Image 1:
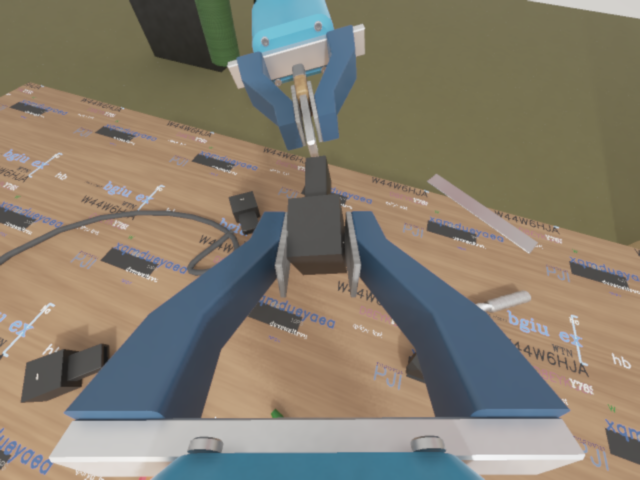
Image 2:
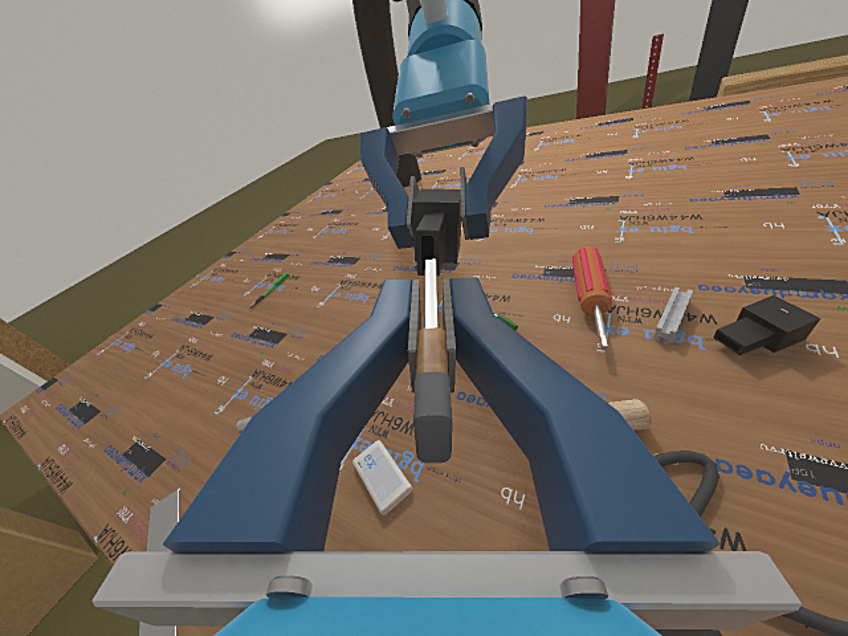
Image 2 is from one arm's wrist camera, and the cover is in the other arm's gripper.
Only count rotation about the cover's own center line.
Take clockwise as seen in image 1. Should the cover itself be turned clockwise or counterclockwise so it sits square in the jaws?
Clockwise
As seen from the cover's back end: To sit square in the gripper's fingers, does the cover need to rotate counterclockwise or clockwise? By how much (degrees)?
Clockwise, 9.6°
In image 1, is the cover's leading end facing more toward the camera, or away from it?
Away
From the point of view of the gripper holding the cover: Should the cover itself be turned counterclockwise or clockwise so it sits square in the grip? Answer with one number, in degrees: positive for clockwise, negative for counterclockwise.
+9.6
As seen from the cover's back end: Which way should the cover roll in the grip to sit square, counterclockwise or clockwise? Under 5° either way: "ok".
Clockwise
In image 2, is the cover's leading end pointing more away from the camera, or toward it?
Toward
